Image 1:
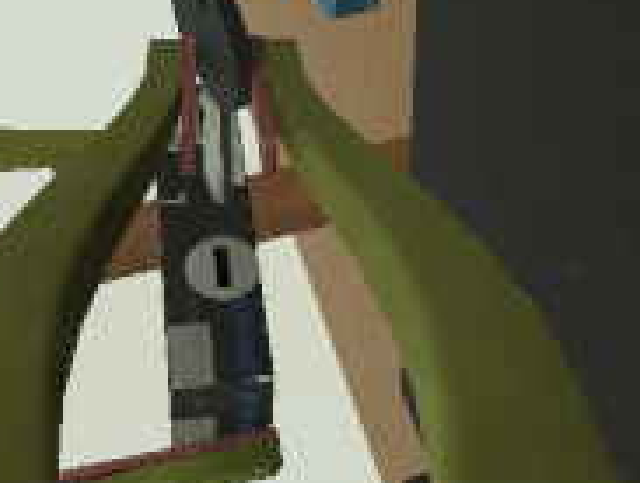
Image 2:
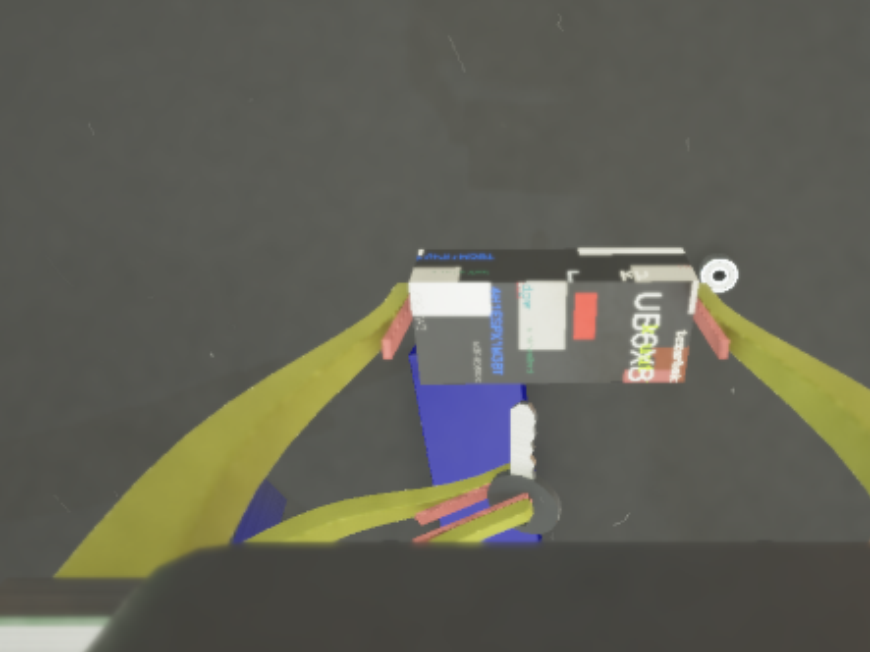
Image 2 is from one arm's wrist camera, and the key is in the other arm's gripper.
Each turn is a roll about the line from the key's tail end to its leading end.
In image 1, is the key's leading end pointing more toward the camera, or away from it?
Away
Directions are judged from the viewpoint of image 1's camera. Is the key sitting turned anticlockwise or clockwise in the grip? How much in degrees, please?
25 degrees anticlockwise
